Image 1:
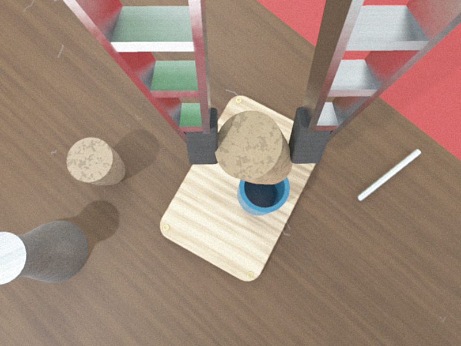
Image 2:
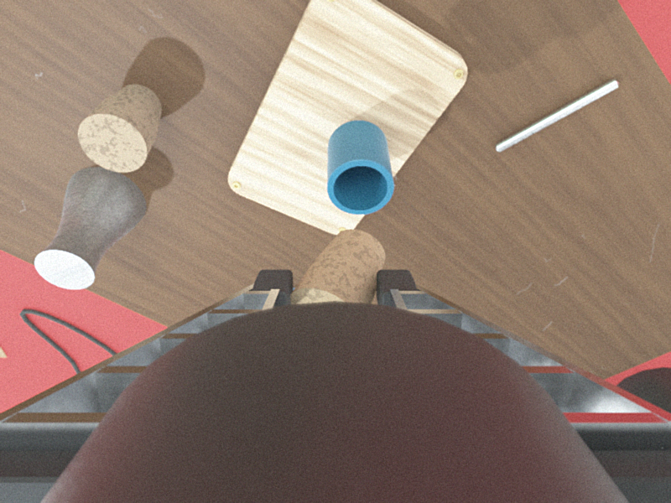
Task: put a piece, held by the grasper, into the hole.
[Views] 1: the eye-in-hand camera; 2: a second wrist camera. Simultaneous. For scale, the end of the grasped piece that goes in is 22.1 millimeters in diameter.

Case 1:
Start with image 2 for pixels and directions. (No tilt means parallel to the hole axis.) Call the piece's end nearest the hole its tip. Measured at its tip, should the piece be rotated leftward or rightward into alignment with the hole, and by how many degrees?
Leftward, 22°
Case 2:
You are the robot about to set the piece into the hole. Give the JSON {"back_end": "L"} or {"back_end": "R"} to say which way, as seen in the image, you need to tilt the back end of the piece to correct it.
{"back_end": "R"}
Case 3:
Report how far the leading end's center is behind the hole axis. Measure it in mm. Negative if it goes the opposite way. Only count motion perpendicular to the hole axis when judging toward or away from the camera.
-4.9
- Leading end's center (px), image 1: (270, 162)
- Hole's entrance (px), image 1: (264, 187)
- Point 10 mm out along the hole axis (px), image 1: (266, 184)
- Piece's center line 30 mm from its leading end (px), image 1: (247, 145)
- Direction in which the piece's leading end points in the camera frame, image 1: [0.37, 0.16, 0.92]
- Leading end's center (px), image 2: (358, 251)
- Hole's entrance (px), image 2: (360, 189)
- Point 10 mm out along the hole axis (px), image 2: (361, 203)
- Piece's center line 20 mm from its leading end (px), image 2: (336, 291)
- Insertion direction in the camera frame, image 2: [0.00, -0.68, 0.73]
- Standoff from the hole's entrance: 43.0 mm
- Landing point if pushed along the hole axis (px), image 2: (354, 179)
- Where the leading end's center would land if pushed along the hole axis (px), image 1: (259, 178)
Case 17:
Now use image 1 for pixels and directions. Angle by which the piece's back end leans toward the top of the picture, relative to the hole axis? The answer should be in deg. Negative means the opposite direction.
0
